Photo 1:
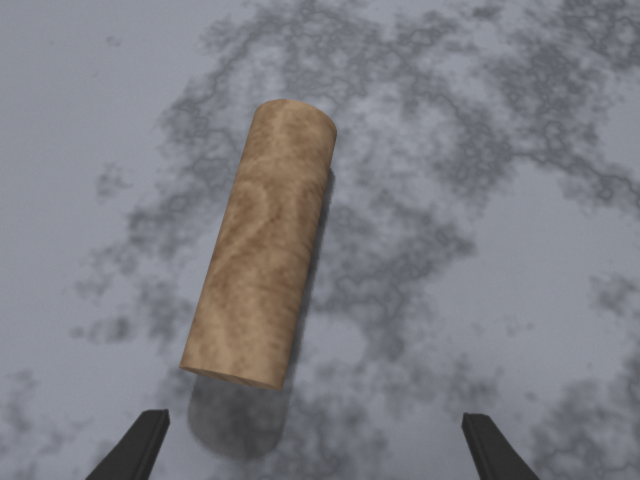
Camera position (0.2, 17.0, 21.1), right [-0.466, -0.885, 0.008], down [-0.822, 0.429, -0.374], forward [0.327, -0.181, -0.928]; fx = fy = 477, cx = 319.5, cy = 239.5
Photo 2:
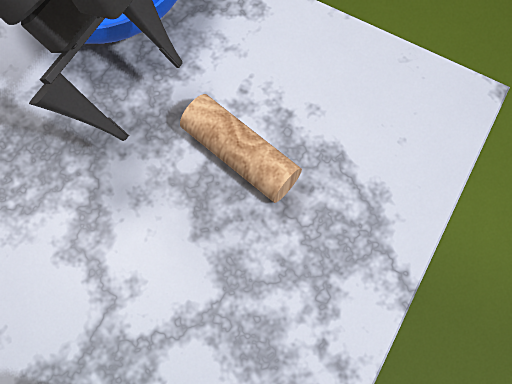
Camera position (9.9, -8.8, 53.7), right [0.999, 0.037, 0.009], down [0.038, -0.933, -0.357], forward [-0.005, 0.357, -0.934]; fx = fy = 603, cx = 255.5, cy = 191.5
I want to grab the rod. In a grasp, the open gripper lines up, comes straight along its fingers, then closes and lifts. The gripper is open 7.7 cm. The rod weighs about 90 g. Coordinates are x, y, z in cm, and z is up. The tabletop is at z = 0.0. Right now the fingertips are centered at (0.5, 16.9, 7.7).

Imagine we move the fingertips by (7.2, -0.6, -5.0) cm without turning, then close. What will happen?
It's held firmly, and lifts cleanly.
